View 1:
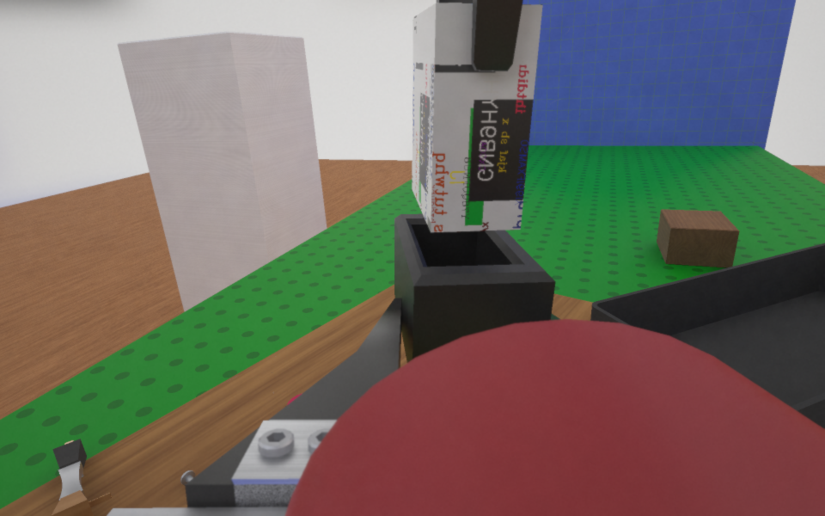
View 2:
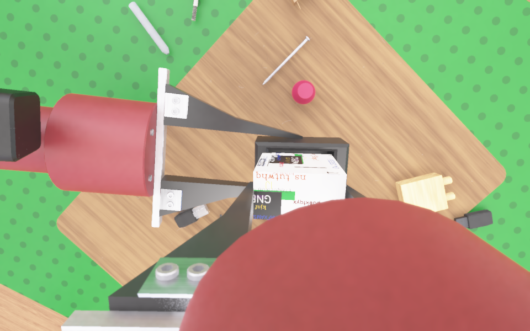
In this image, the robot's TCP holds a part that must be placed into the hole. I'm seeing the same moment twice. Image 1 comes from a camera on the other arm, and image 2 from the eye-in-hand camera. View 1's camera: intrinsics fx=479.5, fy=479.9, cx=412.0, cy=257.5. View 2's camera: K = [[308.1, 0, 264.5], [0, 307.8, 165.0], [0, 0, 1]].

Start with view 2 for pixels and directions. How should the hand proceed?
Tilt the part's tail end 2.3 degrees right, pivoting on its leading end. Move the part 4.3 mm right and 0.9 mm toward the bottom of the picture. Then guide it straight in.
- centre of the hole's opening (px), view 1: [457, 238]
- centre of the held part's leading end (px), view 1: [459, 207]
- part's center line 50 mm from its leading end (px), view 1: [466, 43]
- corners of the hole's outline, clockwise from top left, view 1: [411, 219], [478, 218], [516, 262], [428, 264]
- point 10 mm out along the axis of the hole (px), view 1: [458, 210]
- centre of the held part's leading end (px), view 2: [296, 171]
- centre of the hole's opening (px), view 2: [300, 168]
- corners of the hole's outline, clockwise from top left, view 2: [268, 150], [334, 151], [332, 187], [267, 185]
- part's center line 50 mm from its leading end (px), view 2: [298, 192]
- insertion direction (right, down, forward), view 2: [0.04, -0.23, 0.97]
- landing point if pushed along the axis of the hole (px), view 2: [295, 167]
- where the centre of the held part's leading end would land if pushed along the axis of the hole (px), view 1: [457, 242]
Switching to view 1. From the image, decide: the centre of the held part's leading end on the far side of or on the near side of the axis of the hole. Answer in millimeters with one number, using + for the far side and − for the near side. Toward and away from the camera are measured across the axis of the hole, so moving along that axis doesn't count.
-4.4
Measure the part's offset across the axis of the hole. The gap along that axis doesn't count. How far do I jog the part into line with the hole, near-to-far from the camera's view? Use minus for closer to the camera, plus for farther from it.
+4.4 mm
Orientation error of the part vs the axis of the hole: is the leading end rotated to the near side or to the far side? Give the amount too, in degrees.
far side, 2.4 degrees
